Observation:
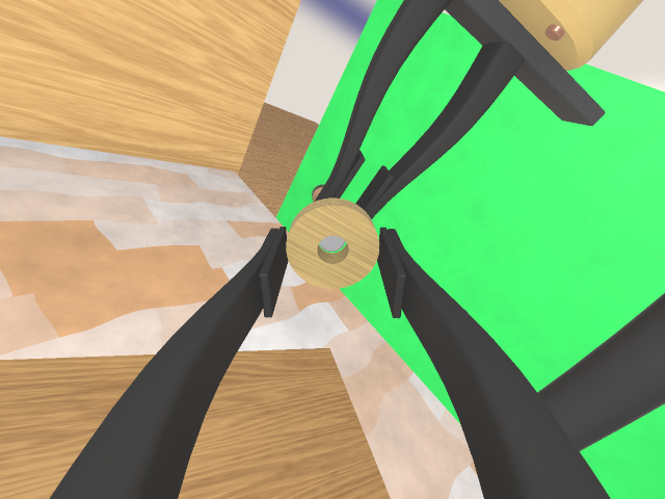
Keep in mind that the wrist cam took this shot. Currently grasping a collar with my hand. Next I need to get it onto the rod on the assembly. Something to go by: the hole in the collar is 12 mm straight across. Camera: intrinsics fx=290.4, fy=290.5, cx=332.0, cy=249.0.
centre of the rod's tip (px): (332, 240)
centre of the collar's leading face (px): (332, 239)
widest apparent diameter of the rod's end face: 24 px
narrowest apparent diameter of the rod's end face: 21 px
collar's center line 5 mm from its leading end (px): (332, 245)
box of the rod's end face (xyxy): [320, 229, 343, 250]
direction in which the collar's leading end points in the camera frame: [-0.02, -0.45, 0.89]
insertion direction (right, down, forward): [-0.09, -0.45, 0.89]
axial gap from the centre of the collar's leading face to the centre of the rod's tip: 3.2 mm
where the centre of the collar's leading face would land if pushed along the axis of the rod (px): (331, 236)
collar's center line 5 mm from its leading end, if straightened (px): (333, 245)
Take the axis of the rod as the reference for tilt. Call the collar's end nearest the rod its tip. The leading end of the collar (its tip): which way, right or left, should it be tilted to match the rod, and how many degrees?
Left, 4.0°
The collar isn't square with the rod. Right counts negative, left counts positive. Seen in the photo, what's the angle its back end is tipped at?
4.0°
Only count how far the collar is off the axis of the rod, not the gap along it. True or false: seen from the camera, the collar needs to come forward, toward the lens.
False
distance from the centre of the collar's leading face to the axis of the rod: 1.7 mm
